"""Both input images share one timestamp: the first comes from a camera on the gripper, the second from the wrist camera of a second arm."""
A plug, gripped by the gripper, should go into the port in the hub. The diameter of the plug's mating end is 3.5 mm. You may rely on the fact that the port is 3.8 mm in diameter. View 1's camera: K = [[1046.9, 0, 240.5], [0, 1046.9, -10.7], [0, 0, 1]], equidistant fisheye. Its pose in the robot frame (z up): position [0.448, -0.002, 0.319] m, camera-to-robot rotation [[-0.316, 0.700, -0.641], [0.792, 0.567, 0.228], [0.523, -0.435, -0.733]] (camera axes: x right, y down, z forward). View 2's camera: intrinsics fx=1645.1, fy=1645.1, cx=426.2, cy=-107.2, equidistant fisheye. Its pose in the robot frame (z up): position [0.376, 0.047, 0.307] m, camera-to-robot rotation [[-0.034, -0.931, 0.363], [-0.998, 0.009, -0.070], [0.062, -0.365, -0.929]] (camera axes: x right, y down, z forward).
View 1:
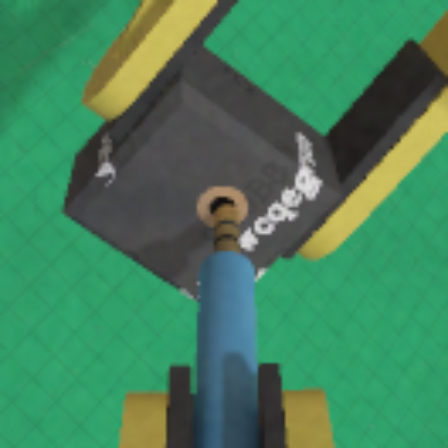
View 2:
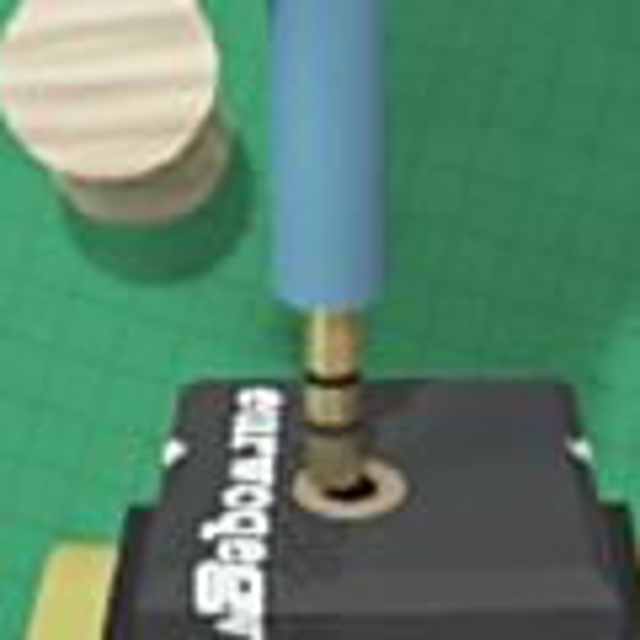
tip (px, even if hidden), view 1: [227, 213]
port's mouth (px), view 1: [222, 207]
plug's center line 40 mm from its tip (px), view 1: [226, 413]
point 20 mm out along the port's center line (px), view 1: [224, 292]
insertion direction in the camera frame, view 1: [-0.03, -0.34, 0.94]
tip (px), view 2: [334, 481]
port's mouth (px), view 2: [349, 487]
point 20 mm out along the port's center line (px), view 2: [345, 206]
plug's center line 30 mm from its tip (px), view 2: [327, 35]
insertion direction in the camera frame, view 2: [-0.01, 0.98, 0.21]
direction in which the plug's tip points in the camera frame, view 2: [-0.01, 0.98, 0.18]
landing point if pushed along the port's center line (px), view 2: [334, 486]
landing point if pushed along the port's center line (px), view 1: [227, 212]
